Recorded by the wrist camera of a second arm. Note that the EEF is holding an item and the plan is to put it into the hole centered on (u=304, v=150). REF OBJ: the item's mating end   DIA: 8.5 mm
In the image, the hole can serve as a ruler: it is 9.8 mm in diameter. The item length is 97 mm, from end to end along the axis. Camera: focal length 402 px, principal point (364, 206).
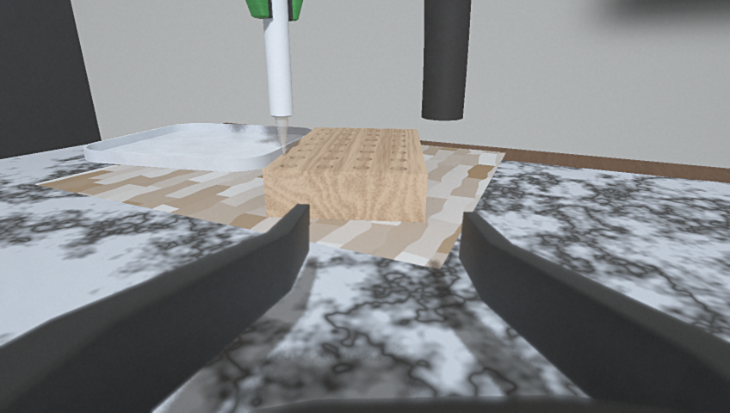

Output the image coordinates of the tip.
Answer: (284, 155)
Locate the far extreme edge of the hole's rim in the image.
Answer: (304, 148)
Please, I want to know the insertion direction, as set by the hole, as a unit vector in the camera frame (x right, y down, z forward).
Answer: [-0.01, 0.94, 0.34]
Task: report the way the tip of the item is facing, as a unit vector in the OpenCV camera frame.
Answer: [-0.01, 0.94, 0.35]
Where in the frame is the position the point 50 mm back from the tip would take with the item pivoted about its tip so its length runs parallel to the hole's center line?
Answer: (278, 73)
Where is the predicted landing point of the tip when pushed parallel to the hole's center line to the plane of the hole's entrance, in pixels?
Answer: (284, 155)
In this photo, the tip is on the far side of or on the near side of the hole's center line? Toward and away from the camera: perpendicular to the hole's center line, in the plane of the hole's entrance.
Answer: near side
